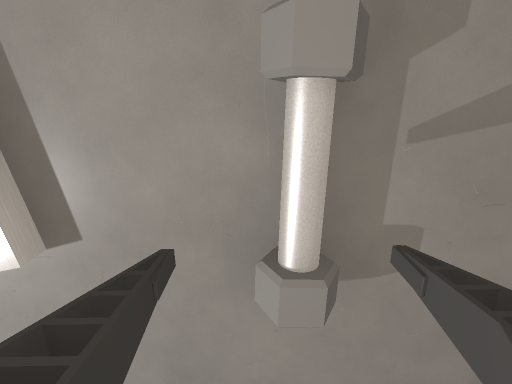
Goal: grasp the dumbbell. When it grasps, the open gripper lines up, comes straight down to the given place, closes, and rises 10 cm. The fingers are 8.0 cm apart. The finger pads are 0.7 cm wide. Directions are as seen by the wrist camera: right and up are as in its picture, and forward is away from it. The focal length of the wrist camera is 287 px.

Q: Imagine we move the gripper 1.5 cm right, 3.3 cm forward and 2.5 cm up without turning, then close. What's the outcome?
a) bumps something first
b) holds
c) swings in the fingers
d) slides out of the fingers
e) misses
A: e

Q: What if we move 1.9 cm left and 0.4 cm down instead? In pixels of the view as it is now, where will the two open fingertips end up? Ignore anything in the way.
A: (124, 267) and (339, 264)

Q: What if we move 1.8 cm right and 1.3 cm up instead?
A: (222, 223) and (438, 219)

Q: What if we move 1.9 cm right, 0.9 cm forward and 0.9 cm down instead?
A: (227, 274) and (425, 271)
